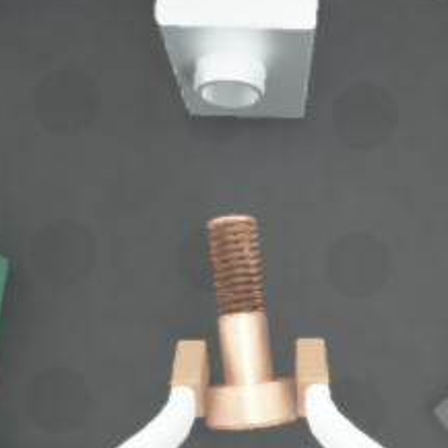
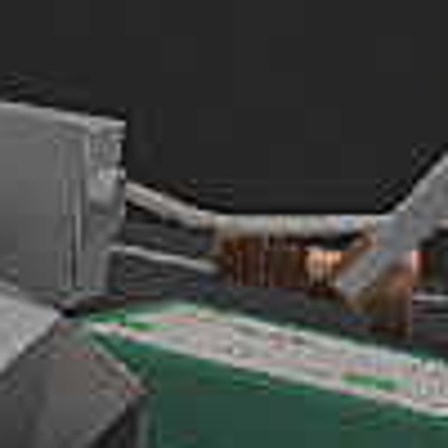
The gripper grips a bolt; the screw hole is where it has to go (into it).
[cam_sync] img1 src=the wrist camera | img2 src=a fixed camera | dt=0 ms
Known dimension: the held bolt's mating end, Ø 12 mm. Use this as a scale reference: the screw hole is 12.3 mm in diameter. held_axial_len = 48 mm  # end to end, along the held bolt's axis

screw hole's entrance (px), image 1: [230, 95]
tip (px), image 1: [231, 221]
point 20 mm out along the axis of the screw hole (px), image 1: [228, 187]
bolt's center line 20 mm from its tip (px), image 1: [240, 305]
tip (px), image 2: [215, 255]
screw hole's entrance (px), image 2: [118, 201]
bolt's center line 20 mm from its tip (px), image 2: [297, 269]
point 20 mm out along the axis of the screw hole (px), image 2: [196, 216]
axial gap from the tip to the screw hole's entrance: 25.7 mm
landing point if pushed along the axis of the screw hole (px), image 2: [115, 235]
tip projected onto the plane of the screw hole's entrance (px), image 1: [233, 111]
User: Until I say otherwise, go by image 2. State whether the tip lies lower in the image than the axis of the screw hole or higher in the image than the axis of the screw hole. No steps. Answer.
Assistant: lower
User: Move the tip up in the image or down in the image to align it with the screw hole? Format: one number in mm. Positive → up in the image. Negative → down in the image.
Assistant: 8.2
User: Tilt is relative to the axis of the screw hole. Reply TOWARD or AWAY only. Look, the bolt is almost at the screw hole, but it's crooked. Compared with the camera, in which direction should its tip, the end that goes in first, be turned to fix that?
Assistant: AWAY
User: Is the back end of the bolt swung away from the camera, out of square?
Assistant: Yes
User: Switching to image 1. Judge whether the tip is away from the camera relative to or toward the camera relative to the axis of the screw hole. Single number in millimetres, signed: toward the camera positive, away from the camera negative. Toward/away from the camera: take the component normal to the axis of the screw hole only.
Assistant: -8.2
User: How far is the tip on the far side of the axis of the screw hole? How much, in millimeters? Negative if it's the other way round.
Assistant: 8.2
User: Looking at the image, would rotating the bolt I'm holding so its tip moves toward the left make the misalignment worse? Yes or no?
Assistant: Yes
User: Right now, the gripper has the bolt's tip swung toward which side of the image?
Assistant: Left
